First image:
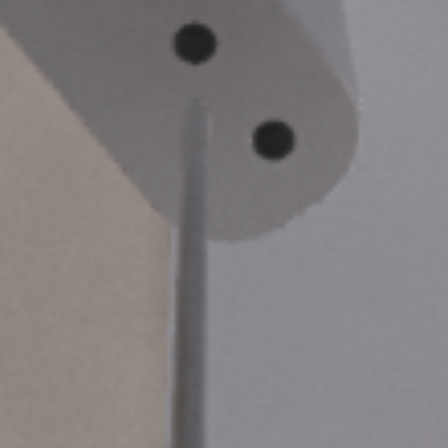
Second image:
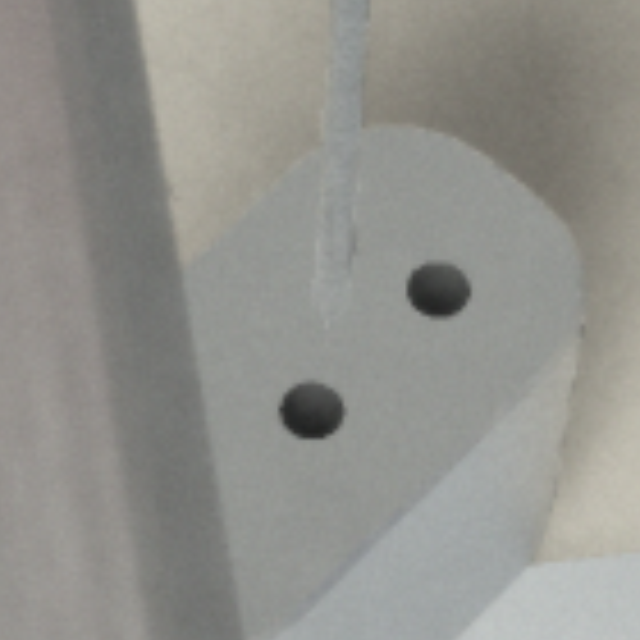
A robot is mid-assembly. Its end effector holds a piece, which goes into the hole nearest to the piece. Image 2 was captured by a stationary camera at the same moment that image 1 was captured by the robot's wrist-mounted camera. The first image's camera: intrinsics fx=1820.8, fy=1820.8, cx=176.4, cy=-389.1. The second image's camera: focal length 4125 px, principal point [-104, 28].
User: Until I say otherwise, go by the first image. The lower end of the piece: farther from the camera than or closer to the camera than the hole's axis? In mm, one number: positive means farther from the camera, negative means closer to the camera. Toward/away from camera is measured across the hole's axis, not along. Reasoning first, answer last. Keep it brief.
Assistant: The first image: leading end at [196, 96], hole at [194, 43]
The second image: leading end at [329, 326], hole at [311, 411]
Let g be the gap along the axis, d the offset away from the first image's camera, and s the offset to the right in the first image
s ≈ 0.2 mm
In the first image it looks 3.7 mm out along the axis: 0.43 g + 0.9 d = 3.7
In the second image it looks 4.4 mm out along the axis: 0.45 g - 0.19 d - 0.87 s = 4.4
Solving: g = 9.9 mm, d = -0.6 mm
Answer: -0.6
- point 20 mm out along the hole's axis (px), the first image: [192, 177]
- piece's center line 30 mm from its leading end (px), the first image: [190, 350]
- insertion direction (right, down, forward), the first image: [0.02, -0.21, 0.98]
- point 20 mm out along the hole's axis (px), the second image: [321, 230]
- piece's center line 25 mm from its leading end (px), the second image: [345, 74]
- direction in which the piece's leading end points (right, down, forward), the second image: [0.06, 0.53, 0.85]
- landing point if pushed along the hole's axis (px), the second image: [324, 412]
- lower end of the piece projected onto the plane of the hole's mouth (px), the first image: [197, 35]
